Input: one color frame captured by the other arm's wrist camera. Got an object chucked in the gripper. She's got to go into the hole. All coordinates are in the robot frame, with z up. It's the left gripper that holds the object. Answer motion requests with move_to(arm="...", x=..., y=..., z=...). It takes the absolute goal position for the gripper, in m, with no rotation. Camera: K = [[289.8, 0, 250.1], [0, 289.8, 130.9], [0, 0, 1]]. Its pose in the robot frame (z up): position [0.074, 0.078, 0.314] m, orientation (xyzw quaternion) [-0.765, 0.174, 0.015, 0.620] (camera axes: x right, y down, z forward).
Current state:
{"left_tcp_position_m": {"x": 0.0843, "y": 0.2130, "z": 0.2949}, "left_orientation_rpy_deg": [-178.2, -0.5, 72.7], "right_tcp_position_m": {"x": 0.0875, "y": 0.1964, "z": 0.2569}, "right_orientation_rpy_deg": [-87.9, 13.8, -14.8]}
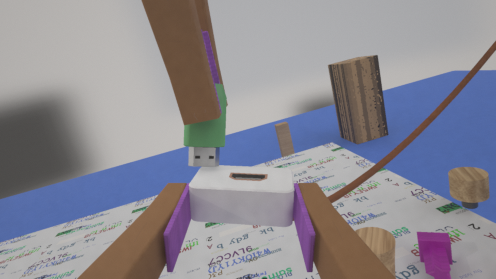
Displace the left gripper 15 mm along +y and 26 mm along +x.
move_to(arm="left", x=0.1103, y=0.2280, z=0.2949)

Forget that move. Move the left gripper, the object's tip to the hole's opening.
move_to(arm="left", x=0.1012, y=0.2009, z=0.2879)

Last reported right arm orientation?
[-87.9, 13.8, -14.8]
